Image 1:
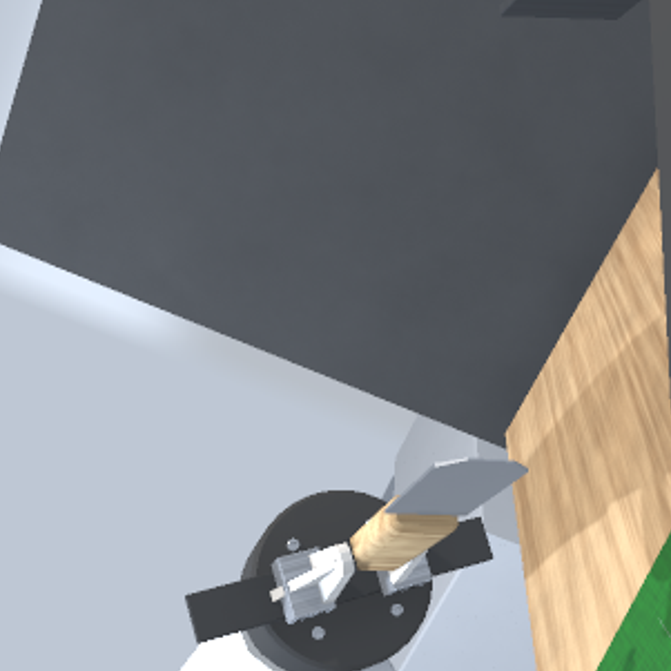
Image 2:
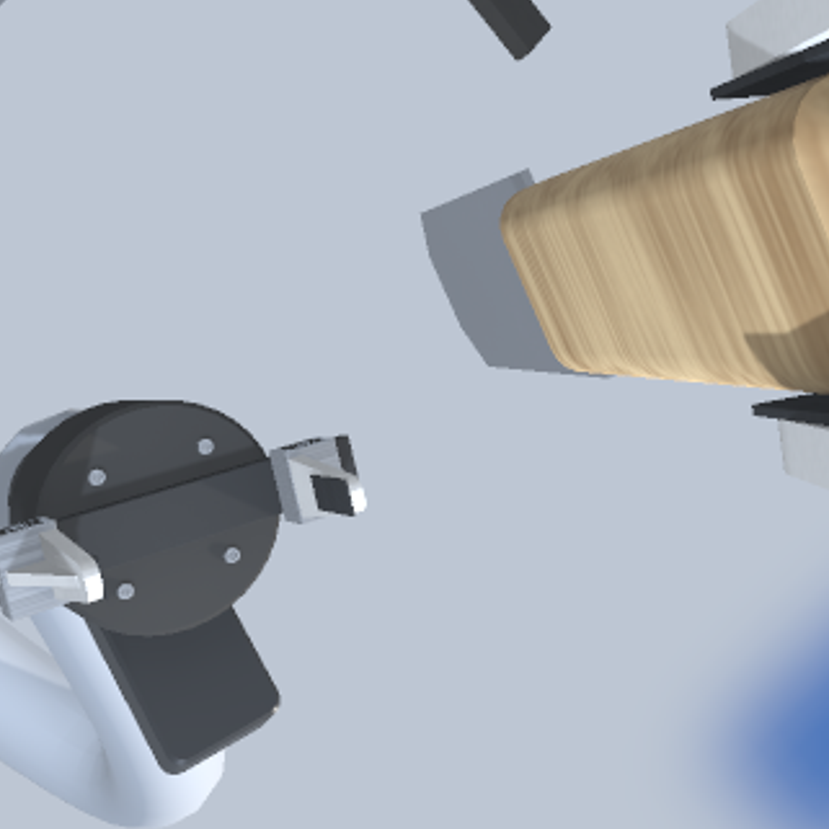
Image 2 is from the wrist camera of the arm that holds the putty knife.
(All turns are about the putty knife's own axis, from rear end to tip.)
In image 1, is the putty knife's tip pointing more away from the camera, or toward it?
Toward
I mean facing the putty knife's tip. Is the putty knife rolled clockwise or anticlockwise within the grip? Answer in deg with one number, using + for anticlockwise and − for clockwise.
-16.2
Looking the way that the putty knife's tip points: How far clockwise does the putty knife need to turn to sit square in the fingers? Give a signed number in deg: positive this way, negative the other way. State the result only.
16.2
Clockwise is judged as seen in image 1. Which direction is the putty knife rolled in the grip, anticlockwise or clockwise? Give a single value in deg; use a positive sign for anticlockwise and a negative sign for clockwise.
-16.2
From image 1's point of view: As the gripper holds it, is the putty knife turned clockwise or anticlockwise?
Clockwise
